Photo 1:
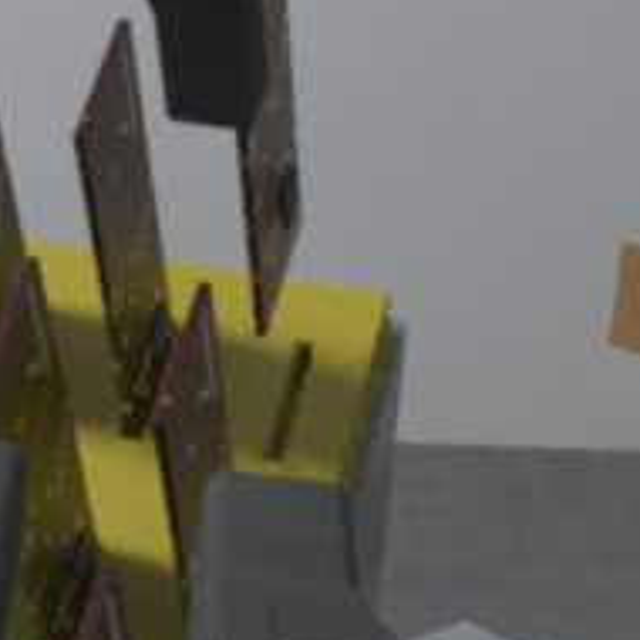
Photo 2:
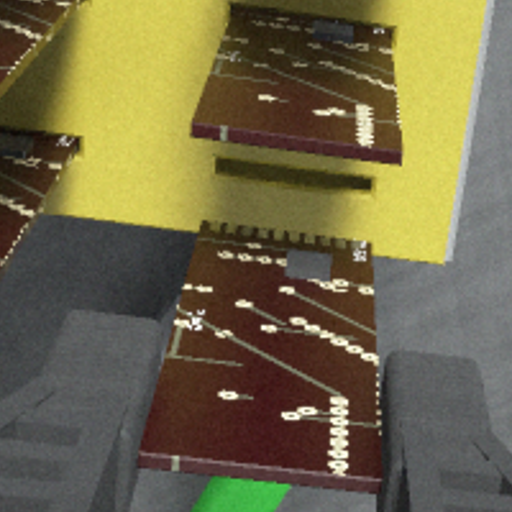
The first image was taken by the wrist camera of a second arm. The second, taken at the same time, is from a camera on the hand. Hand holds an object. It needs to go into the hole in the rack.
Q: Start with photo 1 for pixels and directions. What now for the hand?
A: It's lined up and straight, so push it straight in.
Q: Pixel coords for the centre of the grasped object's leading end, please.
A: (279, 278)
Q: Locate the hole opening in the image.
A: (289, 399)
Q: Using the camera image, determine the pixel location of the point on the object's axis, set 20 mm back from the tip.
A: (271, 177)
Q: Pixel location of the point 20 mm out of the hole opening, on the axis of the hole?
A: (282, 311)
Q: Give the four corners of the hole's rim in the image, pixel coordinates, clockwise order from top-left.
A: (298, 339), (314, 342), (280, 460), (263, 457)
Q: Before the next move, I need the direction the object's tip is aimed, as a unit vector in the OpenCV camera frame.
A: [0.02, 0.55, 0.83]
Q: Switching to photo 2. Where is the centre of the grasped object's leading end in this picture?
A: (286, 236)
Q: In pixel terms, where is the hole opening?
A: (293, 177)
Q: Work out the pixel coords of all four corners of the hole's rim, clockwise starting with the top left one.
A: (215, 158), (373, 179), (370, 196), (214, 175)
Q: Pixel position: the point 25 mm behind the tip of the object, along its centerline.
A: (279, 306)
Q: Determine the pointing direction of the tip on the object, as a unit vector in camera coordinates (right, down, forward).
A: [-0.06, -0.43, 0.90]
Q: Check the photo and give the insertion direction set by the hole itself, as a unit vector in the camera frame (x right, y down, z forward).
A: [-0.05, -0.44, 0.90]
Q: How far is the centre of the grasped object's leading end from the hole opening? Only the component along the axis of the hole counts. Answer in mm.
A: 27 mm
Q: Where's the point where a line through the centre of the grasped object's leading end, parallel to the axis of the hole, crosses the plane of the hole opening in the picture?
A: (293, 177)
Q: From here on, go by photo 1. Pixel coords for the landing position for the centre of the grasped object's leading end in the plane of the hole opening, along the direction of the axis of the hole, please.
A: (289, 398)
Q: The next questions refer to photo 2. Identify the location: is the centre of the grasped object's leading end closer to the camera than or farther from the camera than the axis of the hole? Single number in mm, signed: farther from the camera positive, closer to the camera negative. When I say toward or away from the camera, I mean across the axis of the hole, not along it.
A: 0
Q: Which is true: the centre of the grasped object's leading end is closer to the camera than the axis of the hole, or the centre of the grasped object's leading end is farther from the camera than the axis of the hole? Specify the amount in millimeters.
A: 0 mm
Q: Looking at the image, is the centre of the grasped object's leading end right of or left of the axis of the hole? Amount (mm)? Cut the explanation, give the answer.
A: 0 mm
